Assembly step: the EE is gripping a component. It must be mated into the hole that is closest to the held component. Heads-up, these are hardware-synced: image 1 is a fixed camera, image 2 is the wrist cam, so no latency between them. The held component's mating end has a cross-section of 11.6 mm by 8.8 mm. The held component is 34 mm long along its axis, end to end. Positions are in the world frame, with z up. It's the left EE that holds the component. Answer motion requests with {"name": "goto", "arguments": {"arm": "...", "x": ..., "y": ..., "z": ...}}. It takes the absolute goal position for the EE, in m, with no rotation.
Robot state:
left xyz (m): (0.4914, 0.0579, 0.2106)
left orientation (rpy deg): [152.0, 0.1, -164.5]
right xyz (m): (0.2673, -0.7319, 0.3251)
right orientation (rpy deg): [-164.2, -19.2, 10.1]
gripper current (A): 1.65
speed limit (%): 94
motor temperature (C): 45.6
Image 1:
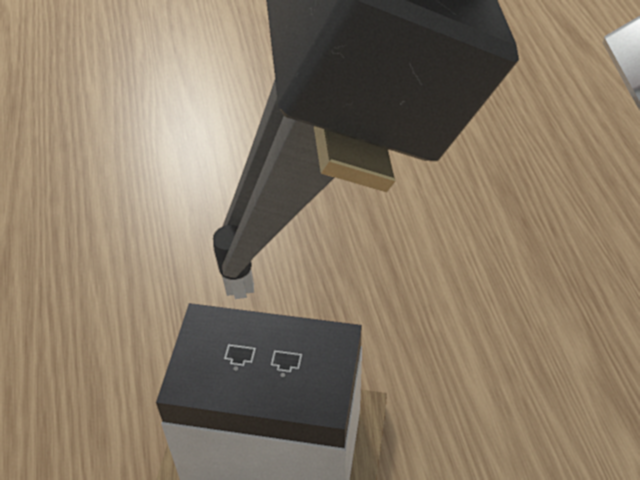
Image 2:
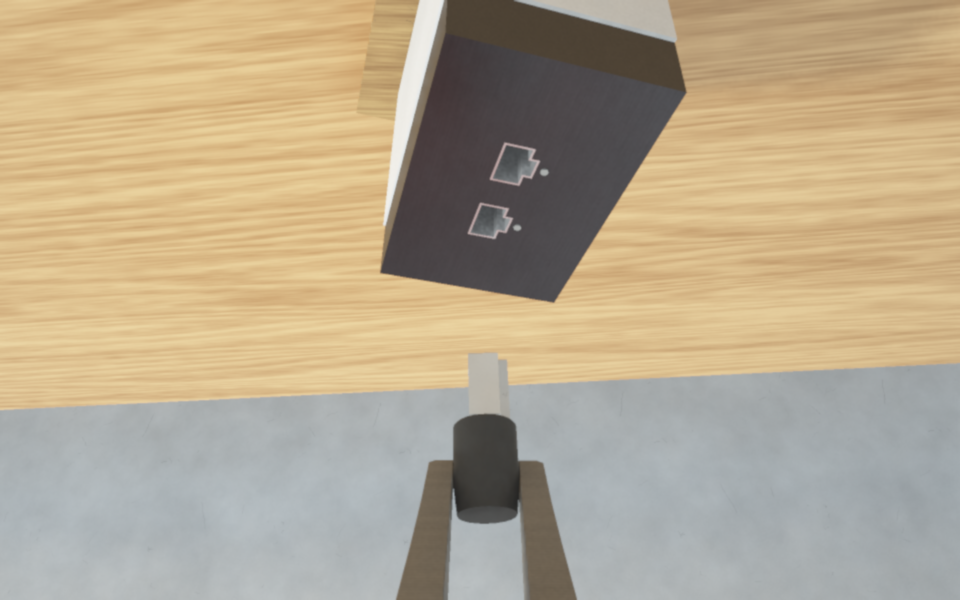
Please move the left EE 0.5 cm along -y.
{"name": "goto", "arguments": {"arm": "left", "x": 0.4914, "y": 0.0529, "z": 0.2106}}
